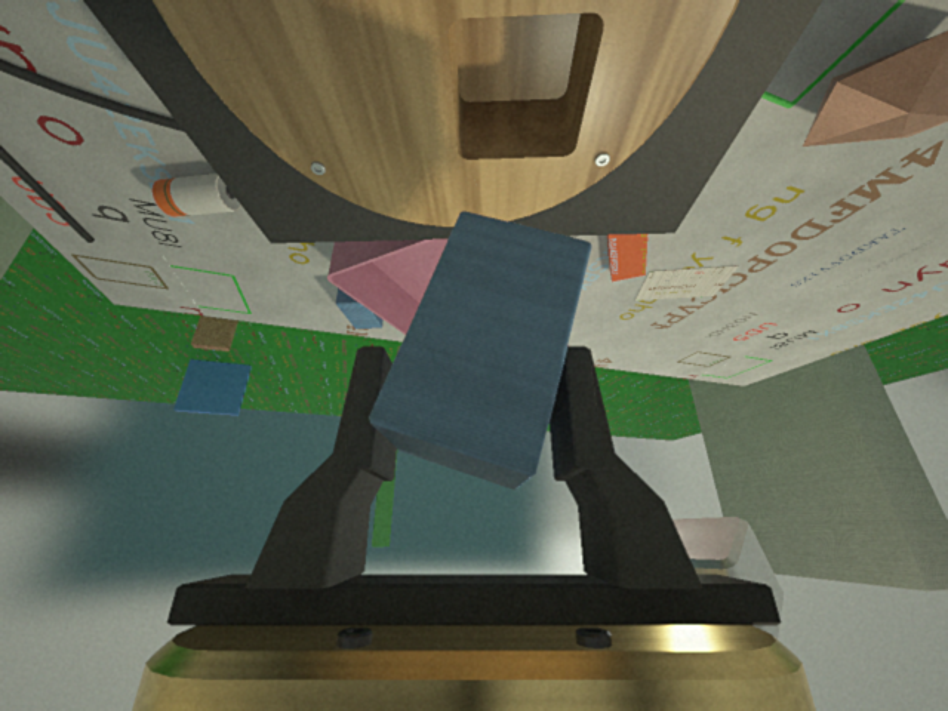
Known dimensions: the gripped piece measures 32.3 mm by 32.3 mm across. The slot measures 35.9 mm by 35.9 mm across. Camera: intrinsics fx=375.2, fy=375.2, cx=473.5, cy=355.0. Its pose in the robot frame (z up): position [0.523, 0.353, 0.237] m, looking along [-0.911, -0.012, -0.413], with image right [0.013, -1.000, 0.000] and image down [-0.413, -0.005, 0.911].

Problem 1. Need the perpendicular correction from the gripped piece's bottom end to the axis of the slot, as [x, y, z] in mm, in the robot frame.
[20.0, -0.1, 0.0]

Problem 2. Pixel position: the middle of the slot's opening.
(520, 98)

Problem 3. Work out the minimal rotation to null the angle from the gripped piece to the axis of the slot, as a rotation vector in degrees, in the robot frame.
[18, 1, 0]

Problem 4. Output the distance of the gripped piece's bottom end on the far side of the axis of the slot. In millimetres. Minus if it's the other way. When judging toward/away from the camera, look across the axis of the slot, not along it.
19.7

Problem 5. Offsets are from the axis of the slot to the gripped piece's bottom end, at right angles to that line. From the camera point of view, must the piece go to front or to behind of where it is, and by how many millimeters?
To front, 19.7 mm

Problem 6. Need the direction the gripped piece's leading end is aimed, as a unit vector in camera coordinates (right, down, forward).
[0.31, -0.87, 0.38]

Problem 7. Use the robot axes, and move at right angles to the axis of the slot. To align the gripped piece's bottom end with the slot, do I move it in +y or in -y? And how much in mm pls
-y, 0.1 mm

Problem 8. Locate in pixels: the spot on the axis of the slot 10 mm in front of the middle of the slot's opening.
(522, 123)

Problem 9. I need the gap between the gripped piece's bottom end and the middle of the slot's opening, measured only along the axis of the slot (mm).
39.7 mm

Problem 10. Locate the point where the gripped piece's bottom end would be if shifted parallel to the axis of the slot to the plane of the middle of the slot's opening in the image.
(512, 164)

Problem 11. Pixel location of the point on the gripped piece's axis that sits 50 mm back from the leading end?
(459, 442)

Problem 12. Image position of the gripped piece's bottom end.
(518, 266)

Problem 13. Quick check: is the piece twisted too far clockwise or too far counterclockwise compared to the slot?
clockwise

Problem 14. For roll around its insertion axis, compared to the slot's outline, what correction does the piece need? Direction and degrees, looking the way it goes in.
Counterclockwise 2°

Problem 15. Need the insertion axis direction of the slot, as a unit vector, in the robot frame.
[0.00, 0.00, -1.00]

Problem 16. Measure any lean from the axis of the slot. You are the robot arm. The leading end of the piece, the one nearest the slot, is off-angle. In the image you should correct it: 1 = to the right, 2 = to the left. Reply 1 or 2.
2
